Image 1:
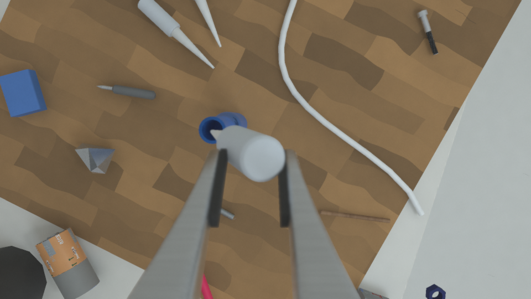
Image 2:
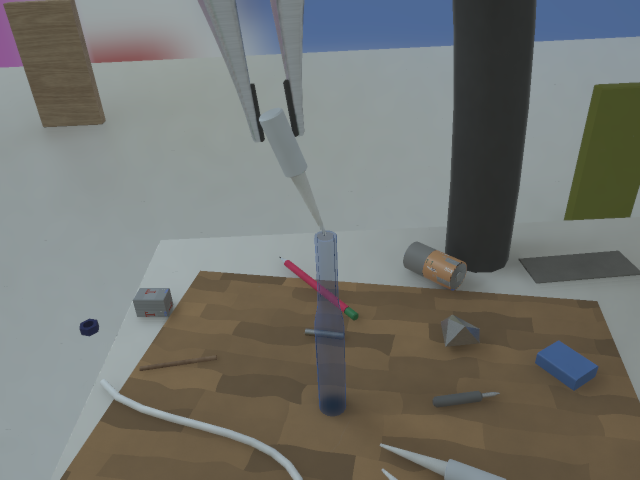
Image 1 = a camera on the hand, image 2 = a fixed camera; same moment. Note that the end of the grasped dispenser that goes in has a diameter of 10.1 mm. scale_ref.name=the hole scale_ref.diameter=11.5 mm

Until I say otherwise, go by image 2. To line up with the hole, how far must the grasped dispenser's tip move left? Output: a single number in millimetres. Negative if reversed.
-0.2

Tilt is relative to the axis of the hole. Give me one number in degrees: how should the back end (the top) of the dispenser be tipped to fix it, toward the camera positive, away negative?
-2°

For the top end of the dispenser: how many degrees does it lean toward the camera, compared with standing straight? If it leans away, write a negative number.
+2°

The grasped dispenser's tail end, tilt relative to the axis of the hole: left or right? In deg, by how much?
Left, 19°

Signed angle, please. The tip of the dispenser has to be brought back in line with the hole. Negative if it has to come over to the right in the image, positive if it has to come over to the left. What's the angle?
19°
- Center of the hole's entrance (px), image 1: (212, 130)
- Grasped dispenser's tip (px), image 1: (212, 131)
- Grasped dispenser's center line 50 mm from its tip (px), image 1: (234, 143)
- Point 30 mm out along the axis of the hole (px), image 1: (203, 132)
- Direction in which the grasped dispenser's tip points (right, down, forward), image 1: [-0.32, -0.14, 0.94]
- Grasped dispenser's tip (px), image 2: (325, 234)
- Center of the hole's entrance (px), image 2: (325, 236)
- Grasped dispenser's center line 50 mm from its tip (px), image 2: (296, 171)
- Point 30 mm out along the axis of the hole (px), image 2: (323, 195)
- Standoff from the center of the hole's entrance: 0.5 mm
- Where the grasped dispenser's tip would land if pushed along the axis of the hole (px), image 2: (325, 235)
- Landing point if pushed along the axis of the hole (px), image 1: (212, 131)

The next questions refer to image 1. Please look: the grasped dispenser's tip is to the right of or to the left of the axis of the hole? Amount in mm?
0.0 mm

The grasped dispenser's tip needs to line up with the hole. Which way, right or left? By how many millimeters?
0.0 mm

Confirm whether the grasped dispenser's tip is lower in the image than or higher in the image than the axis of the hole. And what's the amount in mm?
Lower, 0.8 mm

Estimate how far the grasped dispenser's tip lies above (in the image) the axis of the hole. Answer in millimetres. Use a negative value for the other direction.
-0.8
